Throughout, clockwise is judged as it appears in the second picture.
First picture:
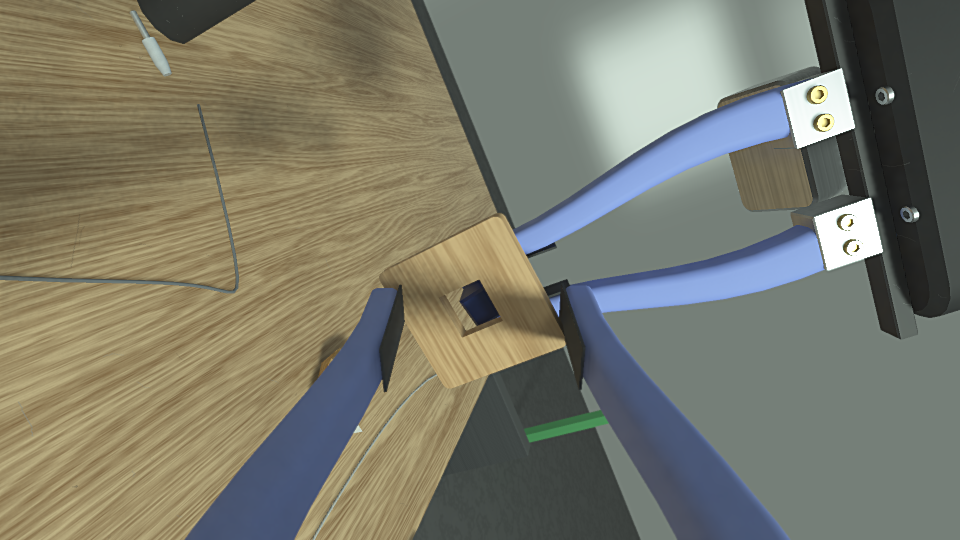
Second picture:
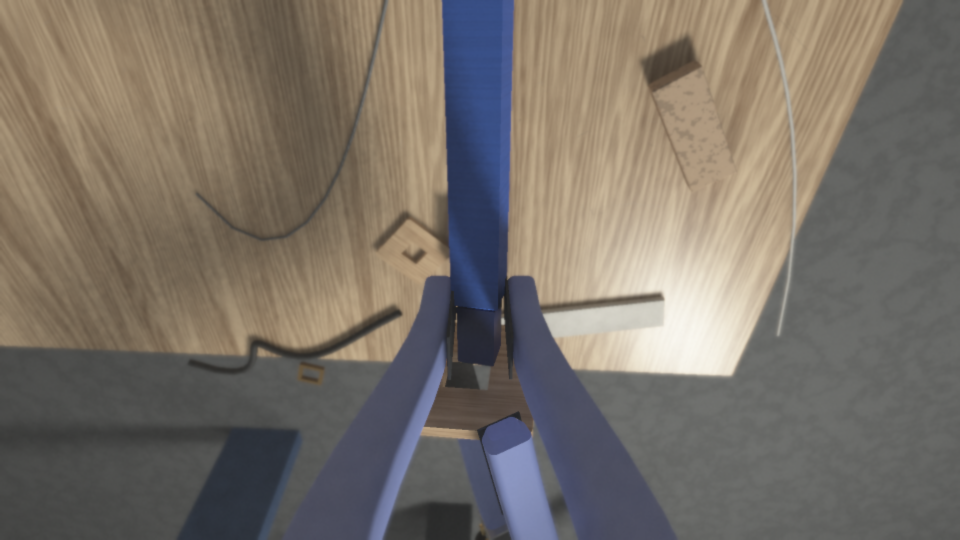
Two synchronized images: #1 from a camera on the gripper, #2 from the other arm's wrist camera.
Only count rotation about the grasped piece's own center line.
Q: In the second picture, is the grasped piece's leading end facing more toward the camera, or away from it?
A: toward
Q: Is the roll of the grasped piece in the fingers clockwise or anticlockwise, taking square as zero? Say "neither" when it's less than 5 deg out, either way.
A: clockwise
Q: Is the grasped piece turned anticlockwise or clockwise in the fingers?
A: clockwise
